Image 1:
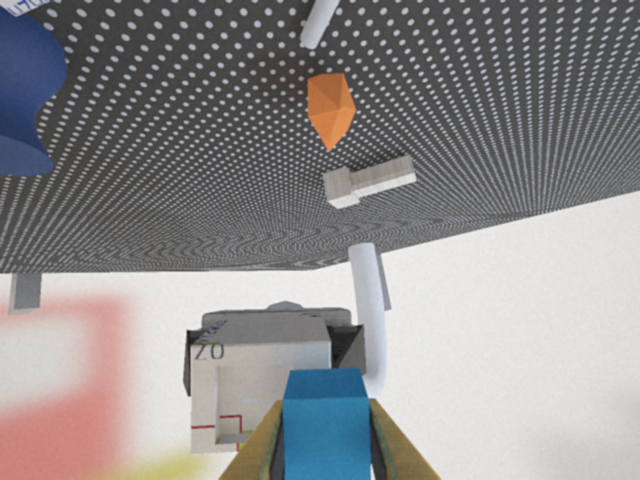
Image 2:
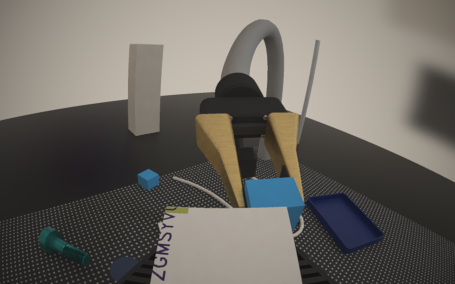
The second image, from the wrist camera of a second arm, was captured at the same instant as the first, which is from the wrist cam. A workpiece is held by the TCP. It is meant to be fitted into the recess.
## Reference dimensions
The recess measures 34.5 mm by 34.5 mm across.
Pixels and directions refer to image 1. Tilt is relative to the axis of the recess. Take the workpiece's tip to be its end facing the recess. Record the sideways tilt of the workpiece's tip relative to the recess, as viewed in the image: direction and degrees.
Right, 5°

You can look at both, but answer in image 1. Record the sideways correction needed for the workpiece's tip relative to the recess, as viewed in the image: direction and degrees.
Left, 5°

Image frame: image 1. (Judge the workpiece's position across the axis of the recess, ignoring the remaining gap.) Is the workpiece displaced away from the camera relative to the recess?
No

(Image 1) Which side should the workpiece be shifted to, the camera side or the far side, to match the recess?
The far side, 2.0 mm.

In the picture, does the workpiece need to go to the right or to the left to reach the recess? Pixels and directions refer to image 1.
It needs to go to the left.

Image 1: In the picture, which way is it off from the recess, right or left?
right
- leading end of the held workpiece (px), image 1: [326, 403]
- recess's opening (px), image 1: [254, 403]
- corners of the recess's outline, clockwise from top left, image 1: [214, 366], [292, 363], [293, 439], [215, 444]
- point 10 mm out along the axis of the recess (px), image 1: [250, 417]
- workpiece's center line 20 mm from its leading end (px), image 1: [326, 434]
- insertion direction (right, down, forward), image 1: [-0.08, 0.02, 1.00]
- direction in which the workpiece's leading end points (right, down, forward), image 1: [0.01, 0.02, 1.00]
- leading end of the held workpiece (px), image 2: [274, 223]
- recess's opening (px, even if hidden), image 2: [220, 229]
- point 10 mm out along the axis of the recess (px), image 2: [221, 215]
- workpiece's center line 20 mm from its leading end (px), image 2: [267, 198]
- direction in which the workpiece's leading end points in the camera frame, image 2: [0.08, 0.58, -0.81]
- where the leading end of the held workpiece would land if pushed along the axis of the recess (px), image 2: [275, 227]
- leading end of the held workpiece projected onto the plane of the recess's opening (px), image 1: [325, 399]

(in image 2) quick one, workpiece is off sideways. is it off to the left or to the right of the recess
to the right
